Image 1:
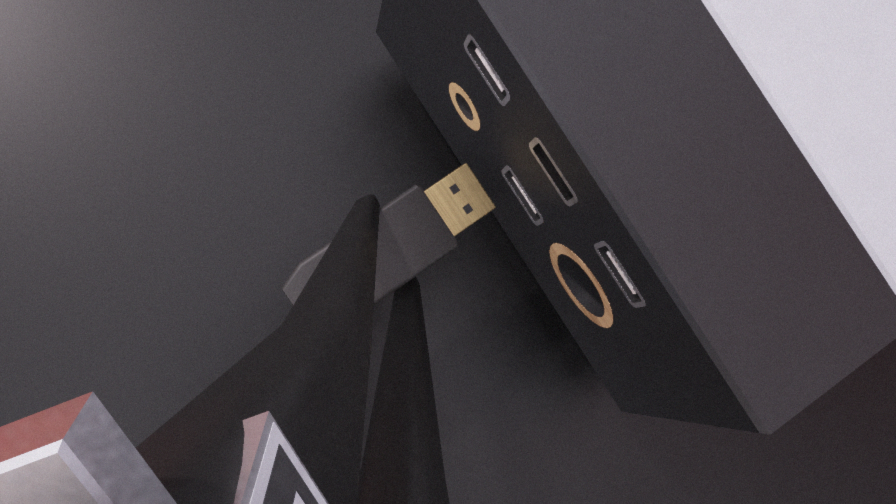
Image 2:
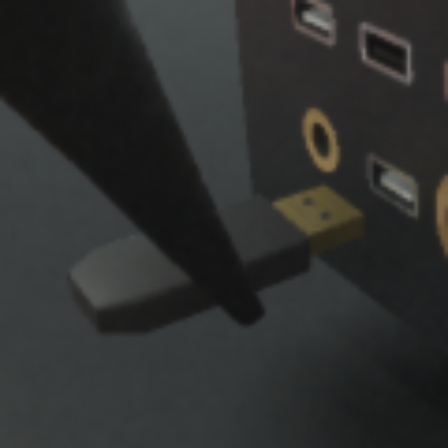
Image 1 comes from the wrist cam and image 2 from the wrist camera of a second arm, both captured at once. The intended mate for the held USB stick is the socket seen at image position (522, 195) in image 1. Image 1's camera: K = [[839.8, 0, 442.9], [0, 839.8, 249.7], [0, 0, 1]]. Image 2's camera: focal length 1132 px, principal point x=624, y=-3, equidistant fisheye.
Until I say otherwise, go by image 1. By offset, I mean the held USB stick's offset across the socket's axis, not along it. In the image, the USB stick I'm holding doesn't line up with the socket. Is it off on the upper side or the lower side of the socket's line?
upper
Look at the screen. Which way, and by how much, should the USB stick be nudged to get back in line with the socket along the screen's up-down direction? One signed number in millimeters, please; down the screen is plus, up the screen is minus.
+7.0 mm
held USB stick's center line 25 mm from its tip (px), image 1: x=388, y=248
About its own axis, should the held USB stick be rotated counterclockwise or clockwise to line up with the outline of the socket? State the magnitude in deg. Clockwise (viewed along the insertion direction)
counterclockwise, 6°
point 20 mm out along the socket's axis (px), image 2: x=288, y=219
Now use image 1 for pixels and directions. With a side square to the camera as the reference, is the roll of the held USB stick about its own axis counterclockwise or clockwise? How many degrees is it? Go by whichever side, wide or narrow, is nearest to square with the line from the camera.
clockwise, 2°
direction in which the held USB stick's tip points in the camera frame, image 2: [0.68, -0.19, 0.71]
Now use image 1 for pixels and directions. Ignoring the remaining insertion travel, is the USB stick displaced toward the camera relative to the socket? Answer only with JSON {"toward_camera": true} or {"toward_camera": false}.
{"toward_camera": false}
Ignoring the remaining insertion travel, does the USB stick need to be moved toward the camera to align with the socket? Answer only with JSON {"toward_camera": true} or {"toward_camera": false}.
{"toward_camera": true}
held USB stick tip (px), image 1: x=479, y=186
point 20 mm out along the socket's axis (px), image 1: x=447, y=243
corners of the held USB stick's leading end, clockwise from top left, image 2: x=325, y=183, x=364, y=214, x=365, y=236, x=325, y=206
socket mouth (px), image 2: x=392, y=185
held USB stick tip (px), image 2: x=344, y=210
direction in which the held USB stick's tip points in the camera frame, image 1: [0.80, -0.56, 0.21]
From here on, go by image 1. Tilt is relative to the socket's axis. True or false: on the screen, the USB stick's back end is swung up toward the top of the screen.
False
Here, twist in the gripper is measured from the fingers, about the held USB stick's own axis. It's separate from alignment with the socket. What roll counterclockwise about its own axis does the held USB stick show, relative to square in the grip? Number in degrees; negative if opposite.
21
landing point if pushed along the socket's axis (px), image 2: x=370, y=201
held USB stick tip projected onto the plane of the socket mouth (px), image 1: x=498, y=174
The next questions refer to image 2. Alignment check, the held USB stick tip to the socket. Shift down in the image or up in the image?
up
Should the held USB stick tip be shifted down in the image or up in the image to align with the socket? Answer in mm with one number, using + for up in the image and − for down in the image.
1.4
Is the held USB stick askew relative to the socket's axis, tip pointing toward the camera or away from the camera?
away
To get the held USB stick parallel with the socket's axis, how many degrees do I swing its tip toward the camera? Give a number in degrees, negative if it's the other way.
2
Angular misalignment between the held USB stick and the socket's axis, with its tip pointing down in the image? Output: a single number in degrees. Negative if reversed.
-1
